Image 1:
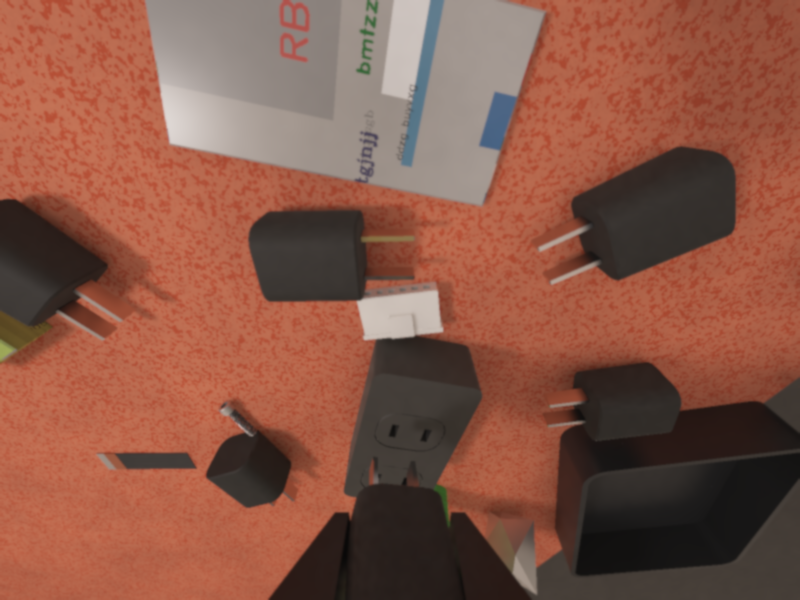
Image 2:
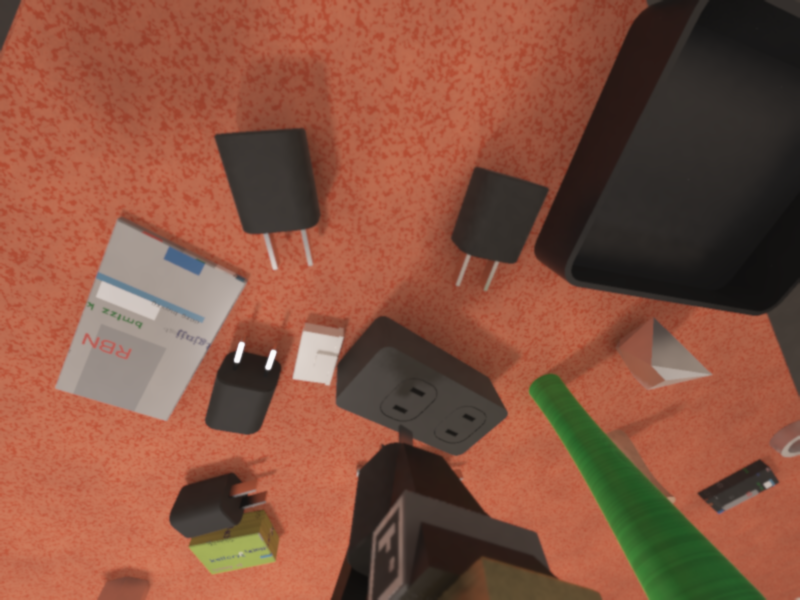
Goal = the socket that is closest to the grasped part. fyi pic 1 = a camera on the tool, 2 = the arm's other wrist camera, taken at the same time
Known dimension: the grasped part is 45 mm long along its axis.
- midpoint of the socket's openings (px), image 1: [409, 433]
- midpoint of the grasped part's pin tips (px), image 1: [392, 465]
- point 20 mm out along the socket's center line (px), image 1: [411, 486]
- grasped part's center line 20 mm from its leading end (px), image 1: [396, 526]
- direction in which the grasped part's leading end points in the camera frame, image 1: [-0.09, -0.35, 0.93]
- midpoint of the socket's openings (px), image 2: [408, 400]
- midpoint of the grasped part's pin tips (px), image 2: [395, 437]
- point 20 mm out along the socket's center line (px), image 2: [417, 438]
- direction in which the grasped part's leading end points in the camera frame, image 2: [-0.01, -0.35, 0.94]
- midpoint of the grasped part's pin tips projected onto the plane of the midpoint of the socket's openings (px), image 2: [391, 407]
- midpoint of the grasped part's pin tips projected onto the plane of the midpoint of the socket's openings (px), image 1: [393, 423]
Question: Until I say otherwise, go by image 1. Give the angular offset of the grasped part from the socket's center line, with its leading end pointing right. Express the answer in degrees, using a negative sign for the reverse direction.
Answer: -5.0
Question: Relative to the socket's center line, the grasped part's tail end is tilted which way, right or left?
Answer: right
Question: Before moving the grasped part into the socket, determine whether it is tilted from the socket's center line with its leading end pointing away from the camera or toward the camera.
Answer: away
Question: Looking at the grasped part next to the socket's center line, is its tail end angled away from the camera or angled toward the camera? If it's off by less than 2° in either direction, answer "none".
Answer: toward
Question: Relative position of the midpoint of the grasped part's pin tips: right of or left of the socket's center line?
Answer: left
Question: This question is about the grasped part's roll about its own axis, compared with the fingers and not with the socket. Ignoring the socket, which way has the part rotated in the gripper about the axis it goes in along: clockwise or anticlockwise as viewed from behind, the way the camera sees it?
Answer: clockwise
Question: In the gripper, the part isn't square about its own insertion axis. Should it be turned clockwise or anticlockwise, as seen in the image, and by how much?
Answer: anticlockwise, 13.4°
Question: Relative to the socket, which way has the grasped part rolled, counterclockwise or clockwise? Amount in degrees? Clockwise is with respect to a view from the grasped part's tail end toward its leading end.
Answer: 0.9° clockwise
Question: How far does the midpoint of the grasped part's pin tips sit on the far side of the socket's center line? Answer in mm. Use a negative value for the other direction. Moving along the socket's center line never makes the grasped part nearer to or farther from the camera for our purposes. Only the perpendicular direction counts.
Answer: -6
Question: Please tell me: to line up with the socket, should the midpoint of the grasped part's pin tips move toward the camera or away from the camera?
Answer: away
